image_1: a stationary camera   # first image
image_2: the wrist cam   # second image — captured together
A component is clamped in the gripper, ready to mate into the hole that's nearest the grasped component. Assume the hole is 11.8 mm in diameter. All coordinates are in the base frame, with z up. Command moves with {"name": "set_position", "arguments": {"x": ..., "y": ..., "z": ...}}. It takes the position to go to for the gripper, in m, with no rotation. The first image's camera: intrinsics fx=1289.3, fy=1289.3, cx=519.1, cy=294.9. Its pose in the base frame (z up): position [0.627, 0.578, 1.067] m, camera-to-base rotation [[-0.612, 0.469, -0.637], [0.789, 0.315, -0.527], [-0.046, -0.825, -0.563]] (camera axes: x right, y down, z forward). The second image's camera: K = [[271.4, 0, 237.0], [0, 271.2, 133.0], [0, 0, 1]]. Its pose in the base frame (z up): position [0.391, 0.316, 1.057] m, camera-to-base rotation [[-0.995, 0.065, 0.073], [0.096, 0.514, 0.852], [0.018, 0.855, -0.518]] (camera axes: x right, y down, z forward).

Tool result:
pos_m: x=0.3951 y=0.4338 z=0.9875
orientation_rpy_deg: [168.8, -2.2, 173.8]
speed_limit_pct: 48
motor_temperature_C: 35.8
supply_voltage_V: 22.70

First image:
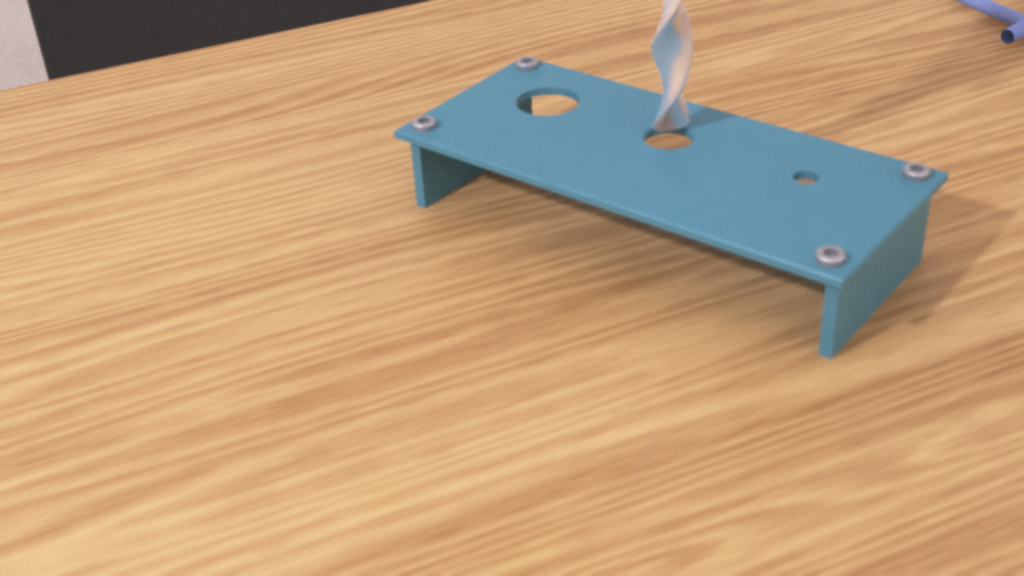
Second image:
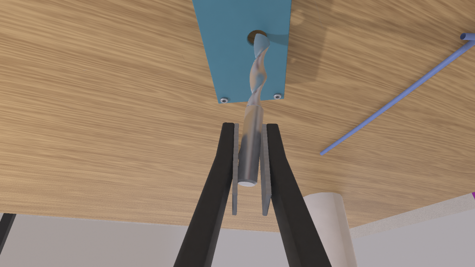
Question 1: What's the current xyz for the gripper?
x=0.3951 y=0.4338 z=0.9875
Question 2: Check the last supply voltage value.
22.70 V
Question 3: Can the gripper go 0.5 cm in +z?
{"name": "set_position", "arguments": {"x": 0.3951, "y": 0.4338, "z": 0.9925}}
